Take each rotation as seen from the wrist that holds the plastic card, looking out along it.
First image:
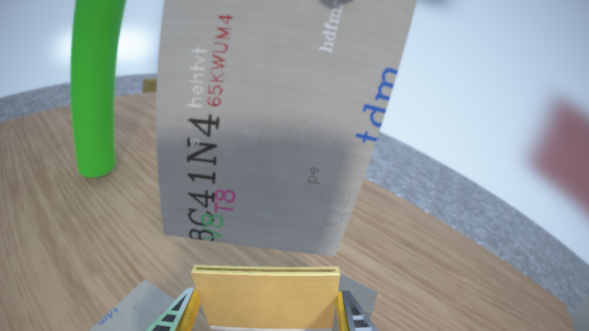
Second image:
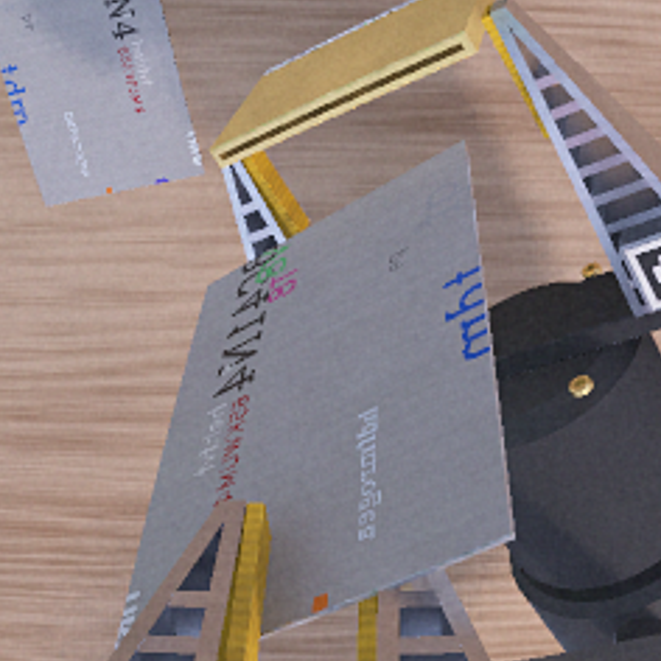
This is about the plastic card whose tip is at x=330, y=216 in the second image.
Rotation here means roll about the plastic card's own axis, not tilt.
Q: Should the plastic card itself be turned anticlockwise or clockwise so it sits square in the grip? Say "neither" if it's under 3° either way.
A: Clockwise
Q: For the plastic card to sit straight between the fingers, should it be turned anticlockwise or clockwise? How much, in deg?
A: Clockwise, 31°
